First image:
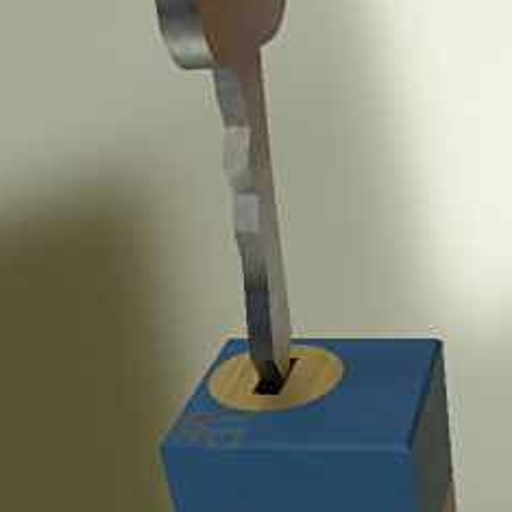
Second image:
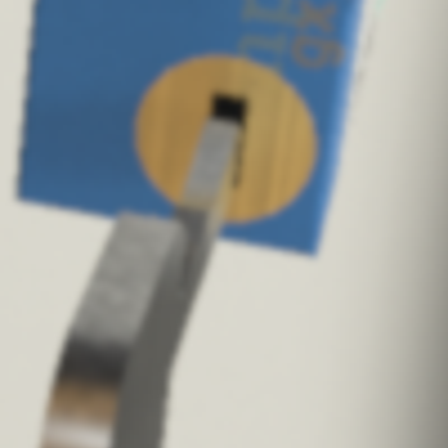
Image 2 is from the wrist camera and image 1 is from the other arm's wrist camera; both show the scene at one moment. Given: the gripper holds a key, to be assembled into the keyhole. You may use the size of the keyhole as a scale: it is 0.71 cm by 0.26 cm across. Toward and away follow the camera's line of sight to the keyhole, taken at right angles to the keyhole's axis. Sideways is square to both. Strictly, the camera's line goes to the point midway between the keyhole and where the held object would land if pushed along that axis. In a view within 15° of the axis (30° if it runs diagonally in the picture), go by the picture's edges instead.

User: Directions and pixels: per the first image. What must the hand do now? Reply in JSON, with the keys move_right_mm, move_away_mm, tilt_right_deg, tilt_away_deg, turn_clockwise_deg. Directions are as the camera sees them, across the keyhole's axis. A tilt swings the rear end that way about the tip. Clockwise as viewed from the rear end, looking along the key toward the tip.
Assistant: {"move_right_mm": 0.0, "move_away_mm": 0.0, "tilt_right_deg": 0, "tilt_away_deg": 0, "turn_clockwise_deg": 0}
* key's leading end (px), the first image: (275, 374)
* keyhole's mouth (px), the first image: (275, 376)
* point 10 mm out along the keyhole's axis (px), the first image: (260, 276)
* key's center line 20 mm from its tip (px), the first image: (247, 166)
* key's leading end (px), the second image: (224, 140)
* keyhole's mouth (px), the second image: (225, 140)
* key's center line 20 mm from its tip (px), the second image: (174, 277)
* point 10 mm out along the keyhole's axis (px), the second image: (201, 204)
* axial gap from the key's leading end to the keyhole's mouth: 0.1 mm
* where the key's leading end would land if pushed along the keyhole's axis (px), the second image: (225, 139)
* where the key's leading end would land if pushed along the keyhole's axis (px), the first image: (275, 376)
